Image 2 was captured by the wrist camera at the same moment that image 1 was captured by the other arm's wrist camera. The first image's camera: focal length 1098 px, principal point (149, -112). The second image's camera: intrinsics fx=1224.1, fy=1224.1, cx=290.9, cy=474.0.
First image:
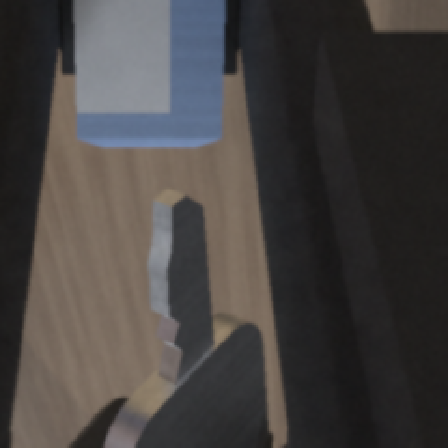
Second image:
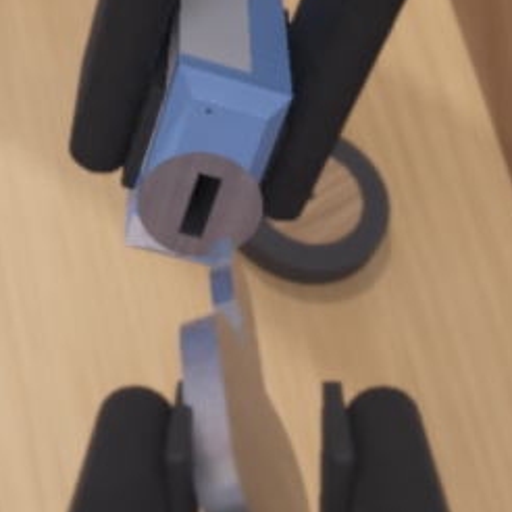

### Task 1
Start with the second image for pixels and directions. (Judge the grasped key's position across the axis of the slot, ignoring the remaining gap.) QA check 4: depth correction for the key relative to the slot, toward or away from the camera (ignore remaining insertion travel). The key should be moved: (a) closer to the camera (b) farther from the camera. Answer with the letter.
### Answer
b

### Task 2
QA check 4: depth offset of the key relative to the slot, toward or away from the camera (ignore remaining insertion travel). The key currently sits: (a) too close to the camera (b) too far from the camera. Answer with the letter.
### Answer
a

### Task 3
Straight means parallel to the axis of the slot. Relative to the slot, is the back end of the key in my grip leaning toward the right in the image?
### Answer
Yes

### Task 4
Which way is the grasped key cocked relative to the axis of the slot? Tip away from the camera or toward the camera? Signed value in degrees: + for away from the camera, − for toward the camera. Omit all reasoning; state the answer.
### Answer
-1

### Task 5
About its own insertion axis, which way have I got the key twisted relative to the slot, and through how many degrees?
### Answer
Counterclockwise, through 38 degrees.

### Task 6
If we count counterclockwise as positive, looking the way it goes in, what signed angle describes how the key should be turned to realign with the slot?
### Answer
-38°
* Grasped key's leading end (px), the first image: (169, 197)
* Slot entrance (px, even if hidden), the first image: (152, 79)
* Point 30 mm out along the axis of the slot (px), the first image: (152, 331)
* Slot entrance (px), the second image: (199, 206)
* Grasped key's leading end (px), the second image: (223, 248)
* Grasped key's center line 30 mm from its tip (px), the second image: (253, 463)
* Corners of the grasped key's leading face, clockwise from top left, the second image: (209, 243), (230, 236), (238, 253), (217, 260)
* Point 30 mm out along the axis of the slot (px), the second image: (199, 391)
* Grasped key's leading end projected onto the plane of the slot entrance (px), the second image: (222, 186)
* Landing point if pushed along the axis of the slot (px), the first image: (169, 95)
